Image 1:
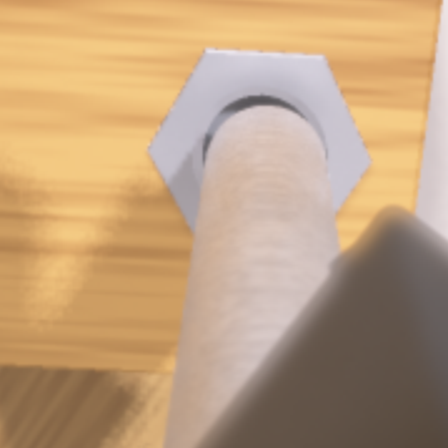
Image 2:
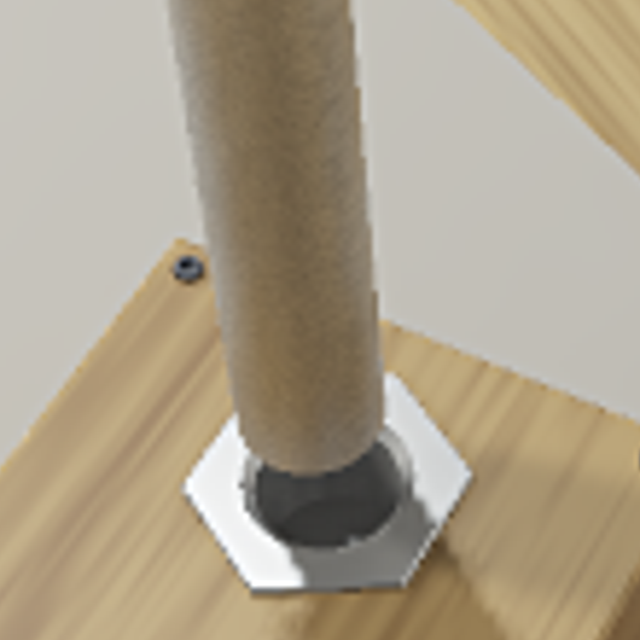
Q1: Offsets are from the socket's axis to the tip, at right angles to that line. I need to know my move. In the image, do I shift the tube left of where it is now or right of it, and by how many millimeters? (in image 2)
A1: Right of it, 1.1 mm
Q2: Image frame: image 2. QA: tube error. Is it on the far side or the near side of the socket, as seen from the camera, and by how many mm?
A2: Far side, 1.9 mm
